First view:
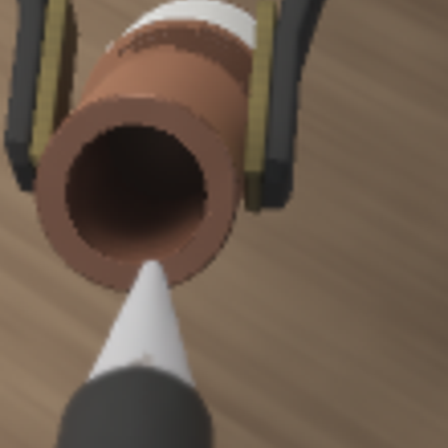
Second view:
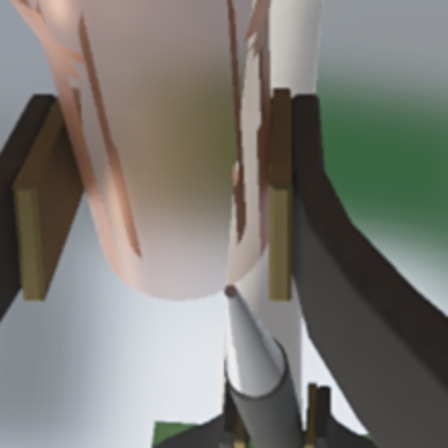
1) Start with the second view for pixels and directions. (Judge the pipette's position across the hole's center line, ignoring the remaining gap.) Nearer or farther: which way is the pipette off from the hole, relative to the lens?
Farther
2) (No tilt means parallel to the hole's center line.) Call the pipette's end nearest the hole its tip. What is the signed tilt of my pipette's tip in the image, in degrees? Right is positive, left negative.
-5°
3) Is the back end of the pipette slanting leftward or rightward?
It slants rightward.
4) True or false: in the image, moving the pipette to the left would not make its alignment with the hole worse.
True
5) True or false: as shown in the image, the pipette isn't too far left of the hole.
True
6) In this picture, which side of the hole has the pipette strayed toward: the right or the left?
It has strayed toward the right.
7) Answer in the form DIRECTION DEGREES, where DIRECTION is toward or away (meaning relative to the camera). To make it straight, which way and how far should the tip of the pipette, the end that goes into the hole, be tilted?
away 5
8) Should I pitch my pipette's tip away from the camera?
Yes.
